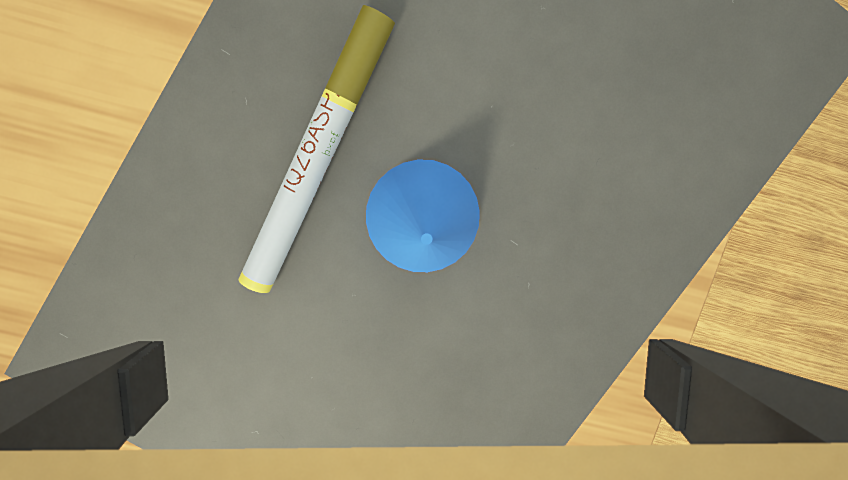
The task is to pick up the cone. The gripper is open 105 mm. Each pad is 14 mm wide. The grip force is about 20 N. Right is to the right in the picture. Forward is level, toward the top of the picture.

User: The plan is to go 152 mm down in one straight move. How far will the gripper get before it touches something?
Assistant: About 139 mm
